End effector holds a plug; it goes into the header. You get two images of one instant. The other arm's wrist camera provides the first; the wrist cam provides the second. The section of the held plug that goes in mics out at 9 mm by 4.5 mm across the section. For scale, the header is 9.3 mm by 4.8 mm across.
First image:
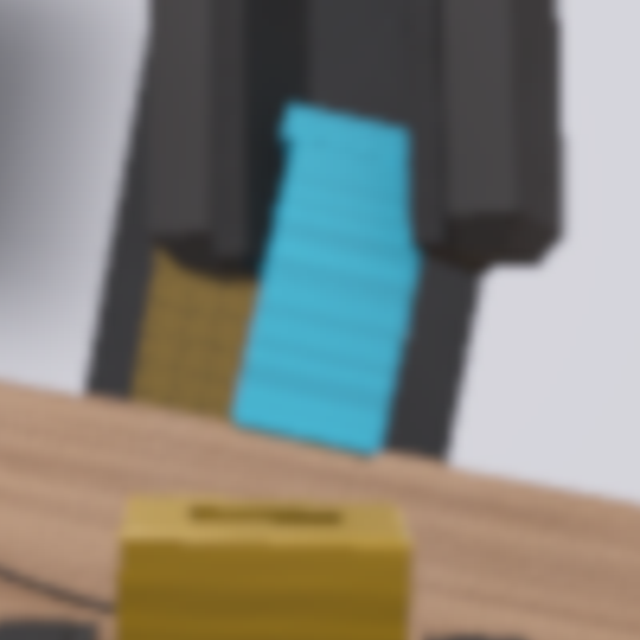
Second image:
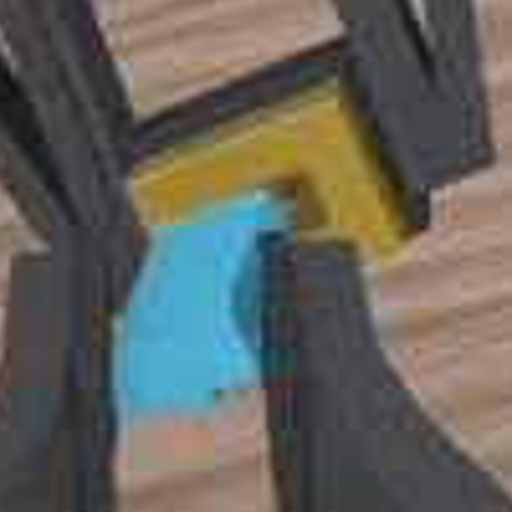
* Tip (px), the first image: [303, 442]
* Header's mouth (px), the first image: [265, 515]
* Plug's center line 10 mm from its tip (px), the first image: [338, 282]
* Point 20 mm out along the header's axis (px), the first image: [277, 187]
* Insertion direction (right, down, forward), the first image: [-0.04, 1.00, 0.05]
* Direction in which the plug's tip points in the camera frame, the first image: [-0.22, 0.96, -0.15]
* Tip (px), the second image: [225, 230]
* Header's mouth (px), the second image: [262, 218]
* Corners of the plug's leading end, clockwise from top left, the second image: [158, 224], [267, 184], [293, 236], [185, 275]
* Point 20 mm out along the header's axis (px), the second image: [239, 282]
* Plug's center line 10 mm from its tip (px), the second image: [200, 296]
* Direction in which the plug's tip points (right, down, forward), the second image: [0.19, -0.34, 0.92]
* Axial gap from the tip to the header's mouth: 5 mm
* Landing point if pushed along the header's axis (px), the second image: [231, 216]
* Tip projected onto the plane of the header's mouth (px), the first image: [300, 520]

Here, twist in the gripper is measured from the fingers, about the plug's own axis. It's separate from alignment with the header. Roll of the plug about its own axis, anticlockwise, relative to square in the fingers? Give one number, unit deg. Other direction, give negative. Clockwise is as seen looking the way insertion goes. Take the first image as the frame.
+24

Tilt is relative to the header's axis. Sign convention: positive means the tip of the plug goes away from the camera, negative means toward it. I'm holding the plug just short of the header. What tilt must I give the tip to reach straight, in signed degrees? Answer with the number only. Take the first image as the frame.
12

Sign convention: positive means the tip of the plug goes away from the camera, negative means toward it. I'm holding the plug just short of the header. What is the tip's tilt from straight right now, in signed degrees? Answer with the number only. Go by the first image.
-12

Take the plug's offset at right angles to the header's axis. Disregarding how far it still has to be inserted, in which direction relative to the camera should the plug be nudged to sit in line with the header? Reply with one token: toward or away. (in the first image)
away

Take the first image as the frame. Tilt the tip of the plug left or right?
Right

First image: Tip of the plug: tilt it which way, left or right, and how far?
10° to the right
